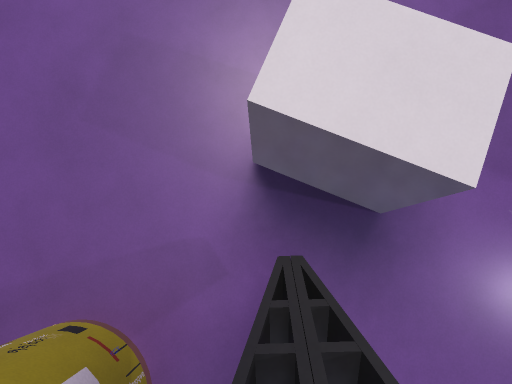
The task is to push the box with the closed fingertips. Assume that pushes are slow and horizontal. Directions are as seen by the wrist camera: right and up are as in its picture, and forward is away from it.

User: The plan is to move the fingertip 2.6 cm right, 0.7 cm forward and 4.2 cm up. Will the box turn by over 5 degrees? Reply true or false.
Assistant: true

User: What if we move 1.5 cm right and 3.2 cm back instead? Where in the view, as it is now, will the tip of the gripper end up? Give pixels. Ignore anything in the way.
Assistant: (361, 307)

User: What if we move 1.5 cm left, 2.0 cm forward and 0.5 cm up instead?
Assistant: (249, 249)

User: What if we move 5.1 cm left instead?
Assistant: (145, 274)

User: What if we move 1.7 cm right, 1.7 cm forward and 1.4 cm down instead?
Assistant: (327, 298)

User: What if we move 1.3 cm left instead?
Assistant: (253, 274)

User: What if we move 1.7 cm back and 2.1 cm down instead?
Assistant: (295, 359)
